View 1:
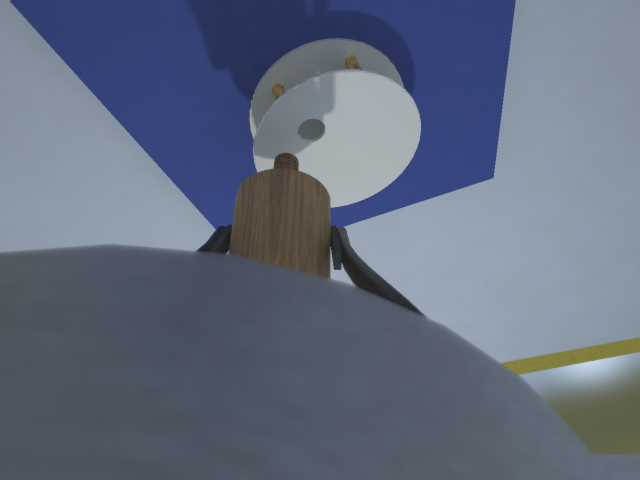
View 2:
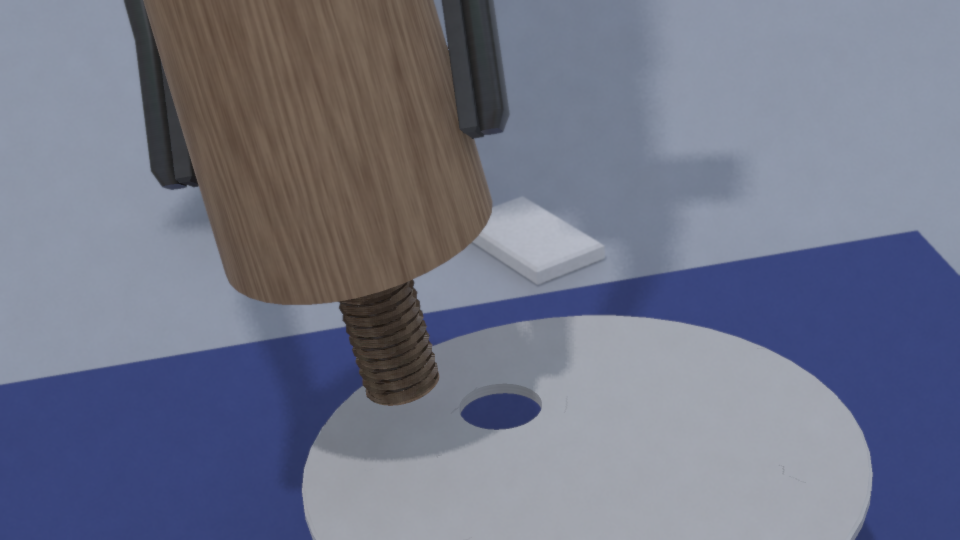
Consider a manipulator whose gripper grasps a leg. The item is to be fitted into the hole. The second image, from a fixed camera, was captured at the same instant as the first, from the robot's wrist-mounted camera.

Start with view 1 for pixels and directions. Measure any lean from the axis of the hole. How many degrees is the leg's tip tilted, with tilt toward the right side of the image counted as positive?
9°
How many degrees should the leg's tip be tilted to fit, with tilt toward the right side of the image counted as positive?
-9°
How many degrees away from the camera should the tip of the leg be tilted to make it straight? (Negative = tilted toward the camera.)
-2°
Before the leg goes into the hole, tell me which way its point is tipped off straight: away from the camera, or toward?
Away
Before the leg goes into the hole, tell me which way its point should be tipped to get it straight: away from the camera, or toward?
Toward
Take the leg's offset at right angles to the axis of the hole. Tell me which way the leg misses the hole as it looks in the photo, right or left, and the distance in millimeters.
Left, 12.3 millimeters
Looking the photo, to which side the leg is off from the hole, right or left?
Left
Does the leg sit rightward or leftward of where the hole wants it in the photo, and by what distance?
Leftward, 12.3 mm
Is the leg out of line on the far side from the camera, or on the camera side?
On the far side from the camera, 5.6 mm.
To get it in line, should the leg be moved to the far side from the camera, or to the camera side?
To the camera side, 5.6 mm.
